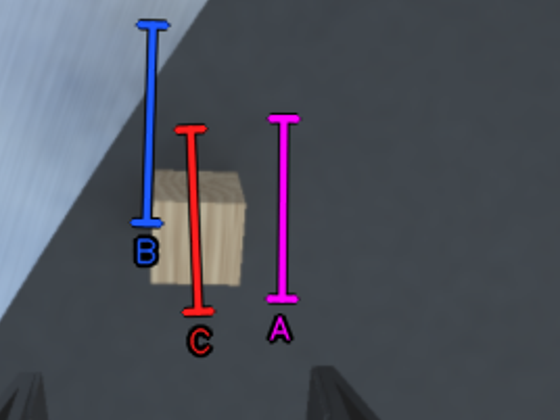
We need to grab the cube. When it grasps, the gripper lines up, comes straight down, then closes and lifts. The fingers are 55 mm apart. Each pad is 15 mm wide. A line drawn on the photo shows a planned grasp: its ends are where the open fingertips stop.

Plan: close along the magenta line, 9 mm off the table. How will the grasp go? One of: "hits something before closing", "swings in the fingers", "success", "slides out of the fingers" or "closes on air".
closes on air
